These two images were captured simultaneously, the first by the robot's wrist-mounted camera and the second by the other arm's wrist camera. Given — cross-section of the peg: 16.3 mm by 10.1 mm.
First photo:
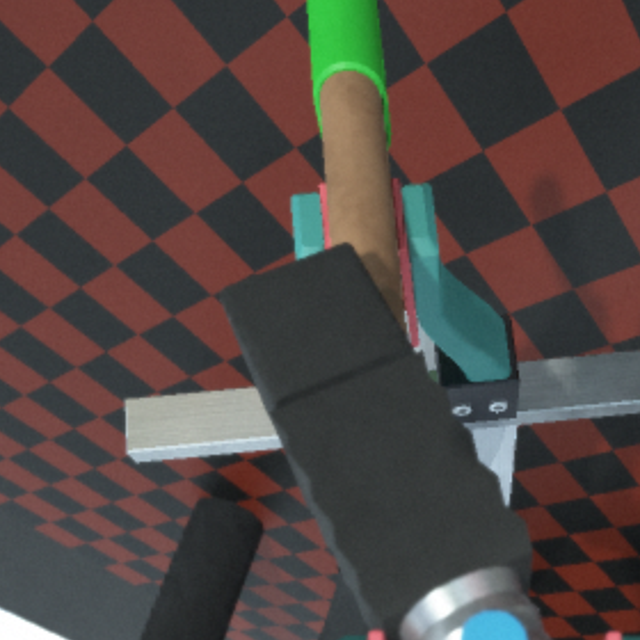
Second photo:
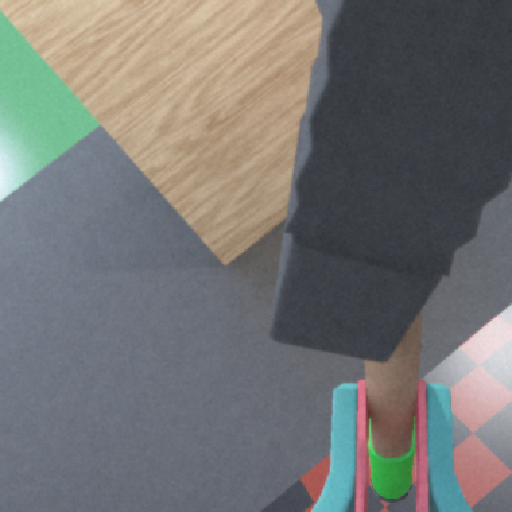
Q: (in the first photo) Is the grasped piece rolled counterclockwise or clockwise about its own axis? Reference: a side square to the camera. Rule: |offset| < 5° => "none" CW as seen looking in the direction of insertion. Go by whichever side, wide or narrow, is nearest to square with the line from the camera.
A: Clockwise
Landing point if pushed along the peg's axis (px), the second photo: (337, 304)
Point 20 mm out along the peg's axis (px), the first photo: (382, 435)
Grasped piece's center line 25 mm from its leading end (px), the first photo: (376, 463)
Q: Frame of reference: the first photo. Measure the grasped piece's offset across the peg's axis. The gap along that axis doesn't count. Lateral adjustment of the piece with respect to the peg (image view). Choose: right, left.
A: Right
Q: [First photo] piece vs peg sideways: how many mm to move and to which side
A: 9.8 mm, right
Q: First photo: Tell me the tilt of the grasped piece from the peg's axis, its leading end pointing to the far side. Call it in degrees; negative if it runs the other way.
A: +3.5
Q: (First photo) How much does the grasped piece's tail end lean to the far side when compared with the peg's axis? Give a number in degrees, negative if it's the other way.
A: -3.5
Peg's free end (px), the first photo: (372, 323)
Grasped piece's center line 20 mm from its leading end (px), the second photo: (373, 193)
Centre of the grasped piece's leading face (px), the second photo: (335, 290)
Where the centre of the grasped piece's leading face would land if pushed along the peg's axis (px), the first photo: (304, 313)
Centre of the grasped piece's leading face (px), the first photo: (305, 333)
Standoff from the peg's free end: 3.5 mm
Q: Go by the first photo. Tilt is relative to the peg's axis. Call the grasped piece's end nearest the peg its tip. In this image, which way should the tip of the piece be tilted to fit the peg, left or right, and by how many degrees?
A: Right, 19.9 degrees
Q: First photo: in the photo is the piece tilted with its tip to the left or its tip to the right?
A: left
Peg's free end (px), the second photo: (392, 319)
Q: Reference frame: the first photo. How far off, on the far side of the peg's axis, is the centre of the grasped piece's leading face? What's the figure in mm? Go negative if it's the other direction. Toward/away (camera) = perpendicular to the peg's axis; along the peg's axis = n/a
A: -2.1
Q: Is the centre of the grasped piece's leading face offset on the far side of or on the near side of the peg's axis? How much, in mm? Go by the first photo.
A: 2.1 mm to the near side
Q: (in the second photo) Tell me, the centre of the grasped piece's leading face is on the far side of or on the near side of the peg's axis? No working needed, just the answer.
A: Far side
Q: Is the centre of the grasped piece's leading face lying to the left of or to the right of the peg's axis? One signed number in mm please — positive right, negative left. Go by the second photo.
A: -9.2
